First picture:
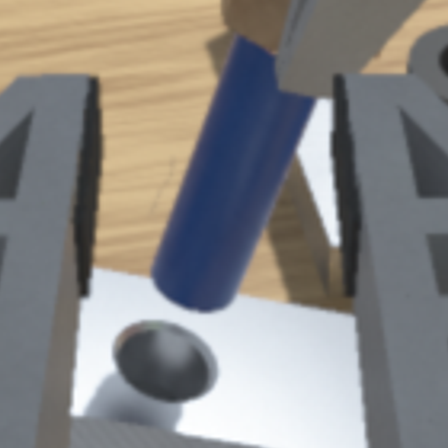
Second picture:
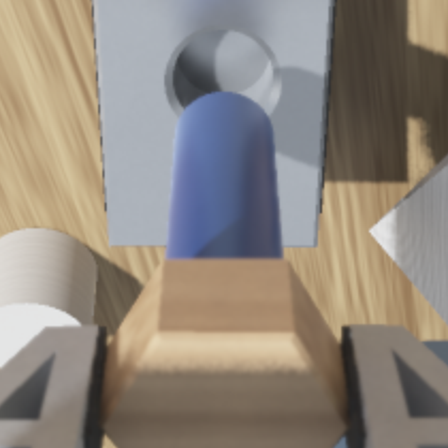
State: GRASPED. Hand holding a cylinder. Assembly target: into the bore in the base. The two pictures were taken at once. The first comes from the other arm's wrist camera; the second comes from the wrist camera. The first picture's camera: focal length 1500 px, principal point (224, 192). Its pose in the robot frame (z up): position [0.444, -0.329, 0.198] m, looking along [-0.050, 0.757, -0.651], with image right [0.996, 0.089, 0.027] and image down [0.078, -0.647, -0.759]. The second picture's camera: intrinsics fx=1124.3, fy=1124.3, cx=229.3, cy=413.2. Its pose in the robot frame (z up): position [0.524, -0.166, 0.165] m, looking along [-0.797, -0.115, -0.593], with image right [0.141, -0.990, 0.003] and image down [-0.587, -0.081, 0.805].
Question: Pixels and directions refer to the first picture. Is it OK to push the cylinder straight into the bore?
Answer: Yes. It's lined up and straight, so slide it straight in.

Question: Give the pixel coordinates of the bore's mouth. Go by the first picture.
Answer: (165, 360)

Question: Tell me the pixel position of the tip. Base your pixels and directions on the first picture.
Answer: (192, 283)

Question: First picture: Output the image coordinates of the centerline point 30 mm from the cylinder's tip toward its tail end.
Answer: (256, 119)

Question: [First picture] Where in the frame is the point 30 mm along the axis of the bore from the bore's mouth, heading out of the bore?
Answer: (224, 212)

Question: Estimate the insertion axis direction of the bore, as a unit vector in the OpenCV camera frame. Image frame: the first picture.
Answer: [-0.29, 0.73, 0.62]

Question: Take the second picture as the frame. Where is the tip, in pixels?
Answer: (224, 136)

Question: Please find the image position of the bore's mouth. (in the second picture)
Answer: (223, 83)

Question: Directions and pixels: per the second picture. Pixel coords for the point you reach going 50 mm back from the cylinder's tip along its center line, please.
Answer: (224, 368)

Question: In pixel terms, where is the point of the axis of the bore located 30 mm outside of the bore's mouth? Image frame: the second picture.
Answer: (223, 183)

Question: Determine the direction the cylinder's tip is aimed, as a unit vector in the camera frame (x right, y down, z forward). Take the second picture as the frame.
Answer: [-0.01, -0.62, 0.78]

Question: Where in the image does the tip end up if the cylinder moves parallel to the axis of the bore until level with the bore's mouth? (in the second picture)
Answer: (224, 86)

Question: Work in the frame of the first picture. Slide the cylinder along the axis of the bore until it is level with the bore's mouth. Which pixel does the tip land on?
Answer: (162, 360)

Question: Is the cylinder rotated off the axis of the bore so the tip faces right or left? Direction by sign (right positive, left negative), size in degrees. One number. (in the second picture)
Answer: 0

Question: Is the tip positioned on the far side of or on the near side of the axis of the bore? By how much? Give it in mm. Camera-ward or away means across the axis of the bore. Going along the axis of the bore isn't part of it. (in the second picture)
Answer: far side, 0.5 mm
